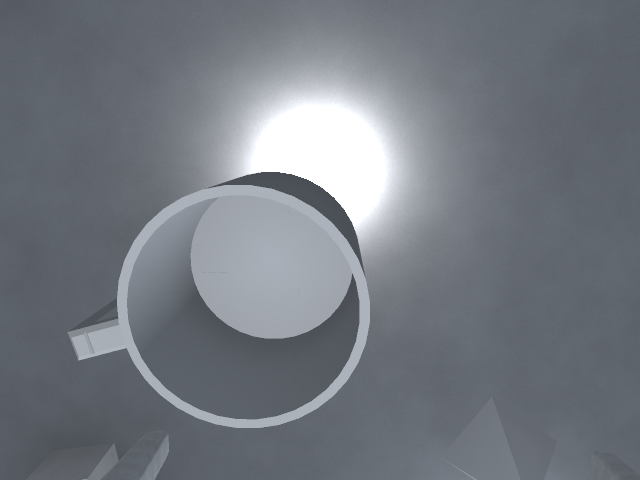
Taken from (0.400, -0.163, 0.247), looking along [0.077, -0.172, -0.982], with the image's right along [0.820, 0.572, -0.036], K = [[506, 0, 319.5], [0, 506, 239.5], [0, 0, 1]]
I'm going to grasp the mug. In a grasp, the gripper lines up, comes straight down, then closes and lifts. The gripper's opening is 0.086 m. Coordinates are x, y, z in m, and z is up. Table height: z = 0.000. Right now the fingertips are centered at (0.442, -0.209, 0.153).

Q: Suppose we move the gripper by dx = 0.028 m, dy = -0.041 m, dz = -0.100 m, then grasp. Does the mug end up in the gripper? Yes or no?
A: No

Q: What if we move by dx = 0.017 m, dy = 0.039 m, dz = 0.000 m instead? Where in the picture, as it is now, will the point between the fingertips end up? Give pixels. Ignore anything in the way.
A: (568, 354)

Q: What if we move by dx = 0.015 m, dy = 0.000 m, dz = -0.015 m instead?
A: (424, 447)
